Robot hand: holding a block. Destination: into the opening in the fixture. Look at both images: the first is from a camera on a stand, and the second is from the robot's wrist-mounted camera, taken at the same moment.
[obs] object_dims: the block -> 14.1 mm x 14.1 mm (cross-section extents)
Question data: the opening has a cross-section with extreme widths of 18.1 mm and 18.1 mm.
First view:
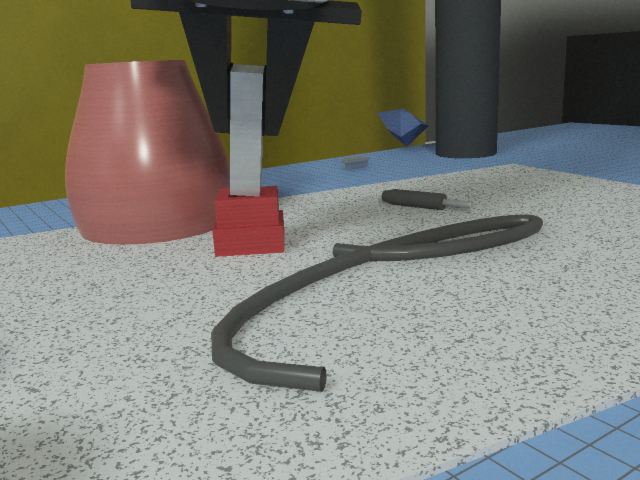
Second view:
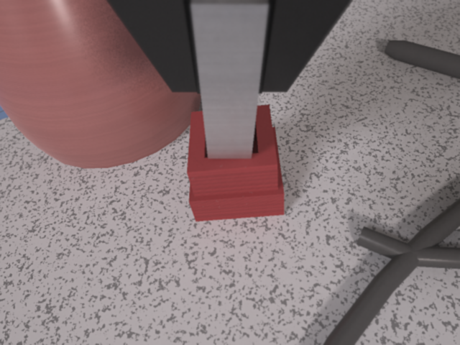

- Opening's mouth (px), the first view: [247, 192]
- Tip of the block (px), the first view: [246, 189]
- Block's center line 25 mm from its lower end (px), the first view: [246, 140]
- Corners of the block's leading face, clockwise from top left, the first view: [233, 183], [261, 184], [259, 196], [230, 194]
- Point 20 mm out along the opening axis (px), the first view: [244, 152]
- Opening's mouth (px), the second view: [230, 136]
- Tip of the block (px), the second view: [229, 140]
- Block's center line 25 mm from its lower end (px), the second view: [229, 92]
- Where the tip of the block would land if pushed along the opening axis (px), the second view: [230, 145]
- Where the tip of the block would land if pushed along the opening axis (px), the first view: [246, 194]
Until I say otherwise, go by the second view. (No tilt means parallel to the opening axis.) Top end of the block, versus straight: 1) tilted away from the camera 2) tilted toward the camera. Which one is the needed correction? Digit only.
1
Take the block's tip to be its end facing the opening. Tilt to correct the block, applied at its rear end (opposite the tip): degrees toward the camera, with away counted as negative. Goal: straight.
-13.6°
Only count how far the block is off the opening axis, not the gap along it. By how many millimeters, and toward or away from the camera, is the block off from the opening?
4.3 mm toward the camera.
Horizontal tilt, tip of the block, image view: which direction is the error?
Left
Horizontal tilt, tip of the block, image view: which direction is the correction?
Right
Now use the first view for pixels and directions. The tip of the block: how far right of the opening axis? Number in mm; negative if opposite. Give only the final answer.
-0.5
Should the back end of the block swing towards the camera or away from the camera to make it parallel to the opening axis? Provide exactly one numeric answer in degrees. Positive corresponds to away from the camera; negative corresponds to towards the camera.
13.5
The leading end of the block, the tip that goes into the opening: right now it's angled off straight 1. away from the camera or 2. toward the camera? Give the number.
1
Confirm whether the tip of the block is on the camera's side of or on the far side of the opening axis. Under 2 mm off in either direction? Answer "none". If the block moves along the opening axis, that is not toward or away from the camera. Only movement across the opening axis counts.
Camera's side
